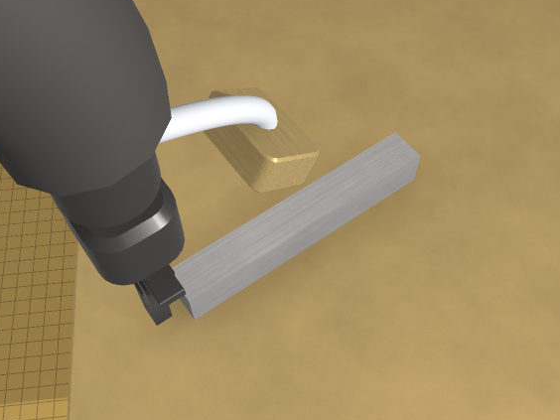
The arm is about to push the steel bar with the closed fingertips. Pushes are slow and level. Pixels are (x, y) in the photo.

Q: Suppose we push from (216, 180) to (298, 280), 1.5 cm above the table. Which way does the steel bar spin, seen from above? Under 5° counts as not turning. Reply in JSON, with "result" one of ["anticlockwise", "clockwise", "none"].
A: {"result": "anticlockwise"}
